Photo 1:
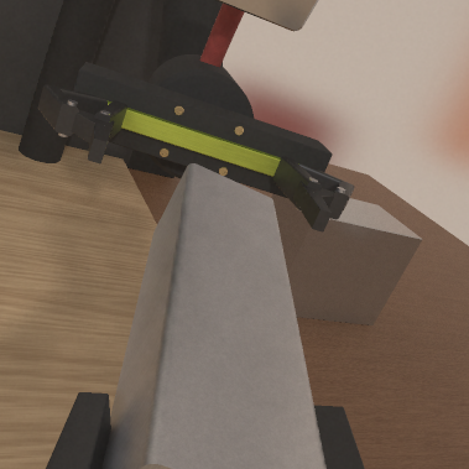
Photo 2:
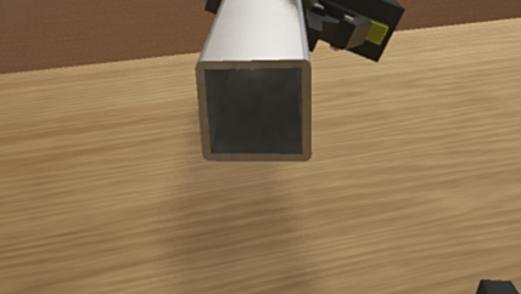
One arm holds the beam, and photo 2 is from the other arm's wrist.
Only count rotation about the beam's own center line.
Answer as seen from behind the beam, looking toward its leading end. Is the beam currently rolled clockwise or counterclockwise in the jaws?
Clockwise
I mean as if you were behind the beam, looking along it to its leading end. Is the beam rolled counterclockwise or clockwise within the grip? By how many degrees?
24° clockwise
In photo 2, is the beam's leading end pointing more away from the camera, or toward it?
Toward
